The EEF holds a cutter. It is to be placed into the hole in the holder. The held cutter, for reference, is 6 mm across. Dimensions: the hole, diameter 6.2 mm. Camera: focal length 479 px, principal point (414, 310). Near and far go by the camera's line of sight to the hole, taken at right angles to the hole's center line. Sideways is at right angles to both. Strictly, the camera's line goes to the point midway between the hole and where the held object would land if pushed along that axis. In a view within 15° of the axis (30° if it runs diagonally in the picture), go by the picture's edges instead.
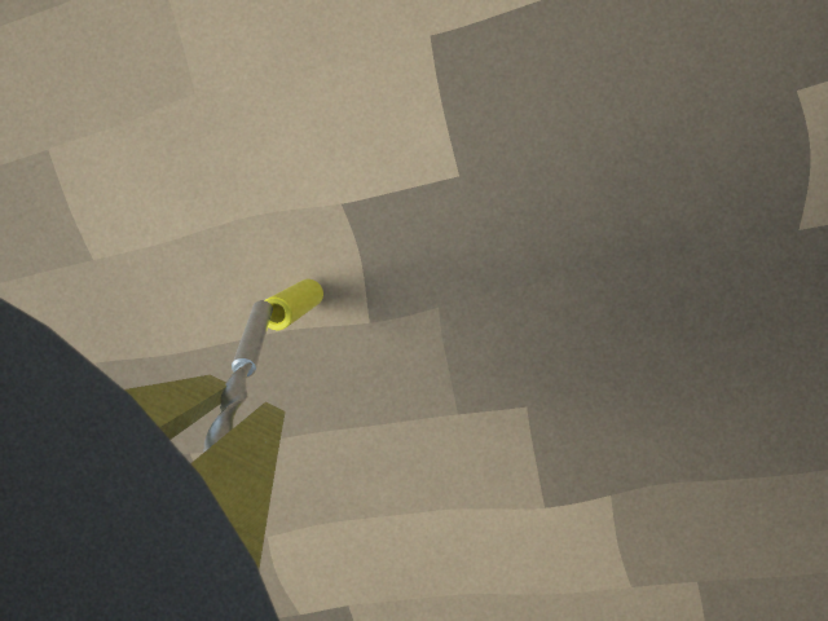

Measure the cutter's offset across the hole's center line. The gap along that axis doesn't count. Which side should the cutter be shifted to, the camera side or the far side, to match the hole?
The camera side, 1 mm.
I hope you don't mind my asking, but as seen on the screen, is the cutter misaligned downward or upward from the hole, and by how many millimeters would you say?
Upward, 4 mm
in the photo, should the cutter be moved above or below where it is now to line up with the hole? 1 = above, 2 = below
2
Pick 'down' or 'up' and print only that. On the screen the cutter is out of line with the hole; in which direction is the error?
up
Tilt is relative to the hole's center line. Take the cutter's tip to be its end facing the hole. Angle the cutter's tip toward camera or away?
toward
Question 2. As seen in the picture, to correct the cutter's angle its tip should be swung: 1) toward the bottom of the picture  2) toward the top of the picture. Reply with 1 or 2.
1
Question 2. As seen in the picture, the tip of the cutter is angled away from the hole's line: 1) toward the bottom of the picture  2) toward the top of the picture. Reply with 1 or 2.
2
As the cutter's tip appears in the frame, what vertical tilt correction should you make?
Tip tilted down
